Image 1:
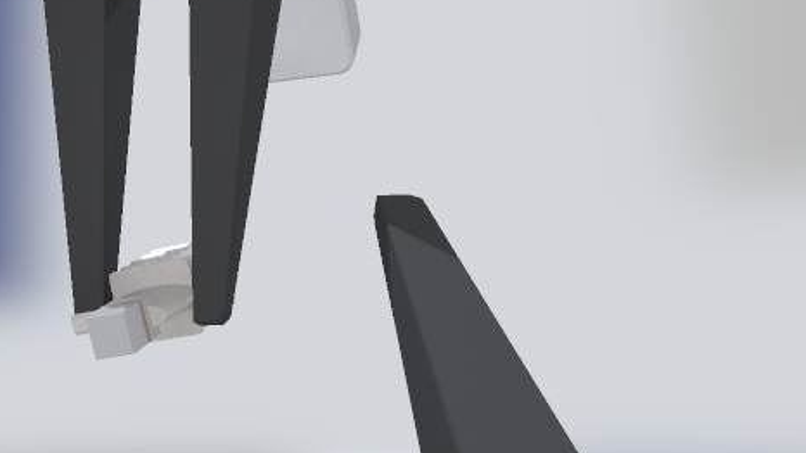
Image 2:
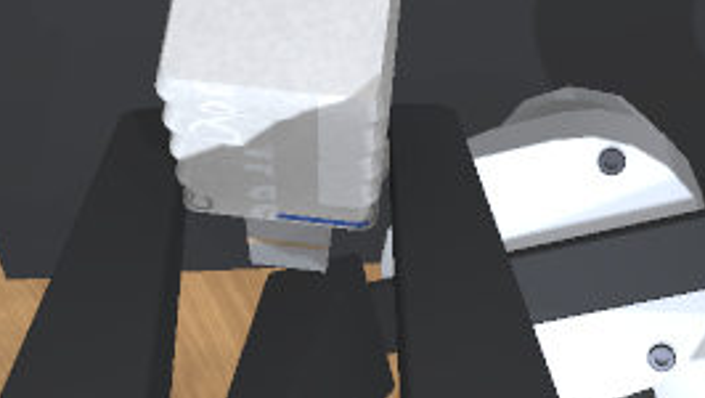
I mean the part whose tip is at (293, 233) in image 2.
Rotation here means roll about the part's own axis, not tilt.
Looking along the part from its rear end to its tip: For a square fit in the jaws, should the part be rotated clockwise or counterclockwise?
counterclockwise

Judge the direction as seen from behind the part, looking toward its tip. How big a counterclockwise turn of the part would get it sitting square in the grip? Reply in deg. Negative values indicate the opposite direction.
+7

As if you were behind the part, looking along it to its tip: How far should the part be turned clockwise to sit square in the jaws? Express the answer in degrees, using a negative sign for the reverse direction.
-7

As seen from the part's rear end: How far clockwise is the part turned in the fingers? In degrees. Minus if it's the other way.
+7
